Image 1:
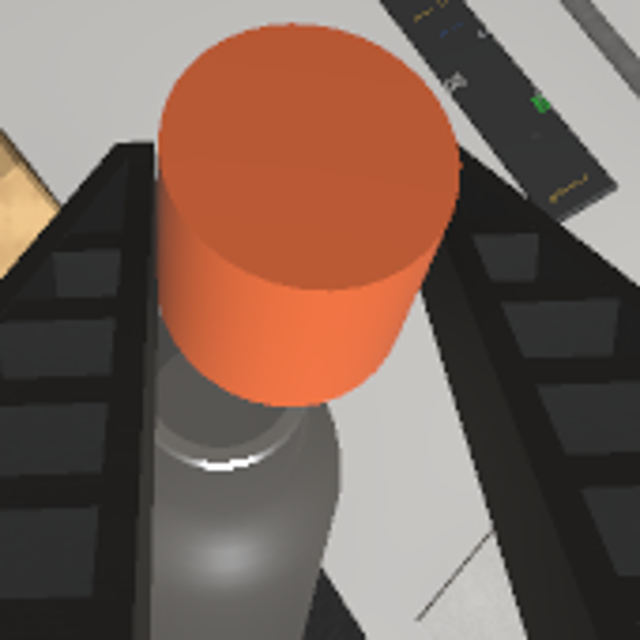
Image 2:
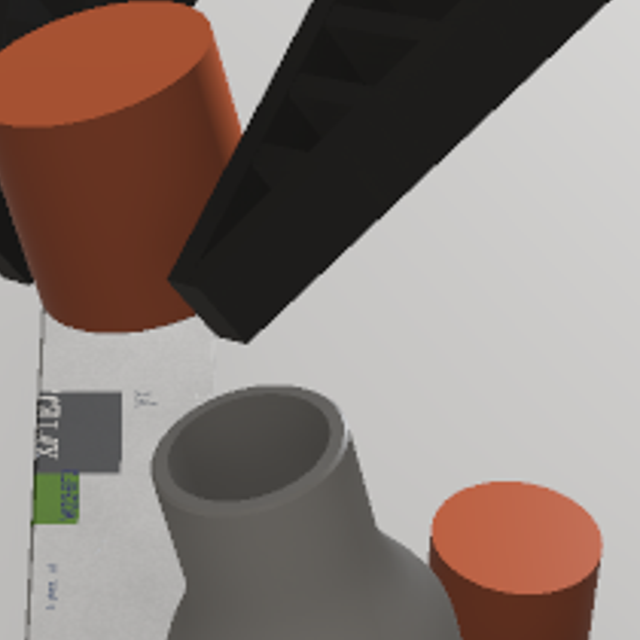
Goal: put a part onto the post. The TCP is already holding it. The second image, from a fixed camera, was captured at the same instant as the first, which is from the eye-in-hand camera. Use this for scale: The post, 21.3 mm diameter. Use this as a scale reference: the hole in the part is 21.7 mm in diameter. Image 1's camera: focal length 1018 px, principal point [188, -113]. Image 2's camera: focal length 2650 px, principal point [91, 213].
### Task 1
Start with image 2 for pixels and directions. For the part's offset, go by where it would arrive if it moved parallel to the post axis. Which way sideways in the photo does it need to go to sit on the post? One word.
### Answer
right
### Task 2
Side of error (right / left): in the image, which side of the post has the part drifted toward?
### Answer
Left
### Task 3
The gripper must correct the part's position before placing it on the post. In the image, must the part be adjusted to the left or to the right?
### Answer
To the right
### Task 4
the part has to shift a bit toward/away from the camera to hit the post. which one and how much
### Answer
toward, 4.7 mm
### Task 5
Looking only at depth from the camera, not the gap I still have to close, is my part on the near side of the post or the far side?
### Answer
It's on the far side.
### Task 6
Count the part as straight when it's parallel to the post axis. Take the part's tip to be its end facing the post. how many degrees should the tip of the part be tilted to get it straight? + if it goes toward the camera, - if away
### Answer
-3.2°
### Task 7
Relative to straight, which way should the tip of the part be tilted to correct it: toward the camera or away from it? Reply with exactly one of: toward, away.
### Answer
away
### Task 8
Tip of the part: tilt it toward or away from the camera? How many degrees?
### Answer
Away, 3.2°
